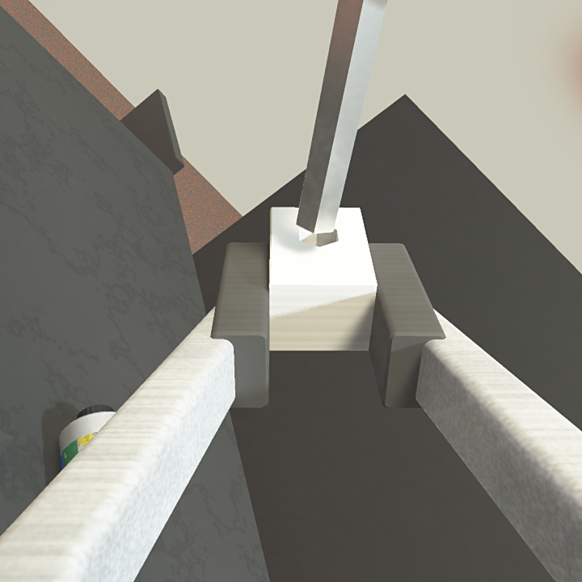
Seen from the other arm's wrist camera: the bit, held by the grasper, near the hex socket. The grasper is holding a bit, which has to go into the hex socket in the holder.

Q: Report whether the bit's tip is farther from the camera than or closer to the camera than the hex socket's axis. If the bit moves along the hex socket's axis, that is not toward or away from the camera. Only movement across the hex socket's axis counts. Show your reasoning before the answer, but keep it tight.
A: Leading end at (314, 224), hex socket at (318, 235)
Gap along the axis ≈ 5.6 mm
Pushed straight in, it lands at (313, 250)
Its miss has a component of 15.3 px closer to the camera
Scale that way ≈ 2.73 px/mm
Offset = 15.3 / 2.73 = 5.6 mm
Answer: Closer
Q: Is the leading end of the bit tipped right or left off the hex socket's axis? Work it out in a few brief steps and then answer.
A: Leading end at (314, 224)
30 mm back along its center line: (349, 59)
If it were straight, that would be at (323, 57)
The difference has a component of 26.5 px right
At about 6.43 px/mm, that's 26.5 / 6.43 = 4.1 mm
Its back end leans asin(4.1 / 30) = 8° that way, so its leading end points left
Answer: Left
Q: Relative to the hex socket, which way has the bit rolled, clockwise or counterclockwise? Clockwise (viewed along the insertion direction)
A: Clockwise
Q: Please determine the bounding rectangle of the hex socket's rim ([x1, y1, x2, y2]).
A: [298, 224, 338, 246]
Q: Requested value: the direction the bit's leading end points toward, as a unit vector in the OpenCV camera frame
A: [-0.16, 0.79, 0.59]
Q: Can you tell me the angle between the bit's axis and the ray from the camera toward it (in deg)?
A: 60°
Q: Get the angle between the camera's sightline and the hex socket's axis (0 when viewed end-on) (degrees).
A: 59°
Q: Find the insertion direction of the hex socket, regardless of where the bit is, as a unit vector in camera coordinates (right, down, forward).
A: [-0.02, 0.80, 0.60]
